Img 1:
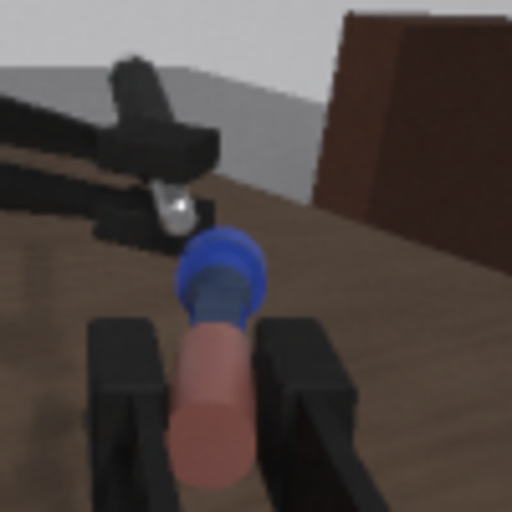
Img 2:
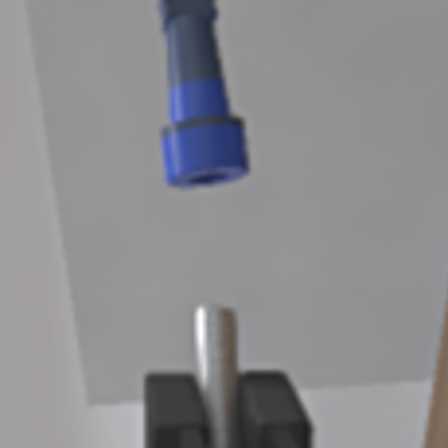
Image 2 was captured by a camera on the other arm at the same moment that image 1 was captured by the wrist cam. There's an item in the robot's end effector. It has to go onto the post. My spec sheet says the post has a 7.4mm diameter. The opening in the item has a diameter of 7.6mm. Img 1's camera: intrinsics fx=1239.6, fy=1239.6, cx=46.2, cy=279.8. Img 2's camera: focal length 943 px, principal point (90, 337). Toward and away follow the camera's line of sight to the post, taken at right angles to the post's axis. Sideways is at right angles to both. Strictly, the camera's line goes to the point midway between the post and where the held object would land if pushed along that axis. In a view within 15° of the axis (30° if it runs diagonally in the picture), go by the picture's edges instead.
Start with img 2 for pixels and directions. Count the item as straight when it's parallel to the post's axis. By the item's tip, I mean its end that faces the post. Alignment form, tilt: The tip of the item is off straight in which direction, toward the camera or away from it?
The tip is off straight by 10.1° away from the camera.

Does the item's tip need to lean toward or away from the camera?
It needs to lean toward the camera.

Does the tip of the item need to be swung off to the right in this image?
No.

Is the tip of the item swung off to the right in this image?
Yes.

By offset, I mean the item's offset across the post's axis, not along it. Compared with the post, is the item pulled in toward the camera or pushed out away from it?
Pushed out

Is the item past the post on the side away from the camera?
Yes
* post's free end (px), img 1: (179, 221)
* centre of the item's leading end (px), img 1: (221, 269)
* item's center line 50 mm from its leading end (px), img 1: (215, 355)
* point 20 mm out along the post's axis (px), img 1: (190, 255)
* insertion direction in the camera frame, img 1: [-0.01, -0.37, 0.93]
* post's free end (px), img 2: (215, 308)
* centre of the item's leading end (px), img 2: (208, 178)
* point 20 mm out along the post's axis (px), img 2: (211, 202)
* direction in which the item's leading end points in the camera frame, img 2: [0.11, 0.99, -0.06]
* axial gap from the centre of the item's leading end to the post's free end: 26.9 mm
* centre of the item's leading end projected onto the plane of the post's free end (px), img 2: (213, 315)
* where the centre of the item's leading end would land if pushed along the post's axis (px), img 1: (203, 222)
